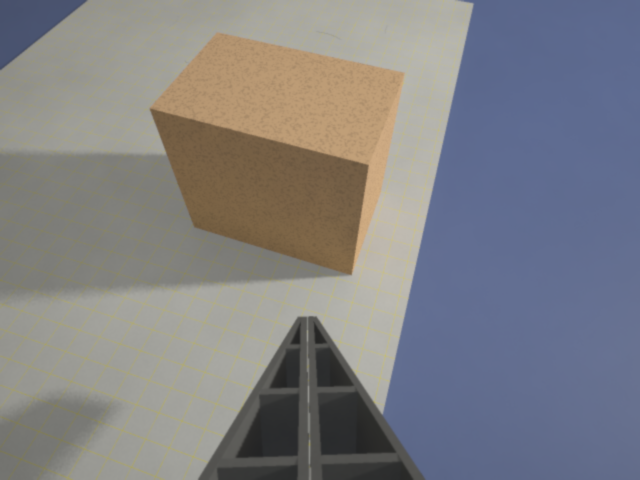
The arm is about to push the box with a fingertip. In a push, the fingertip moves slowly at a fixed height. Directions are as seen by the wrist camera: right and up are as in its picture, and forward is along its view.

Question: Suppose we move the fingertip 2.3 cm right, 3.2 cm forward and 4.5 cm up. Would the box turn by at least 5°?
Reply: Yes

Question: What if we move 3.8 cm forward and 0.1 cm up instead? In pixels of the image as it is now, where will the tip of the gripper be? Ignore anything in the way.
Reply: (310, 308)

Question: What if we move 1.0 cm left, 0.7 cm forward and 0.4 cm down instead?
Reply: (275, 341)

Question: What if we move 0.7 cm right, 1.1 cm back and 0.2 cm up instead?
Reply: (332, 332)

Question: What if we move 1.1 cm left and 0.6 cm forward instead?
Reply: (270, 327)
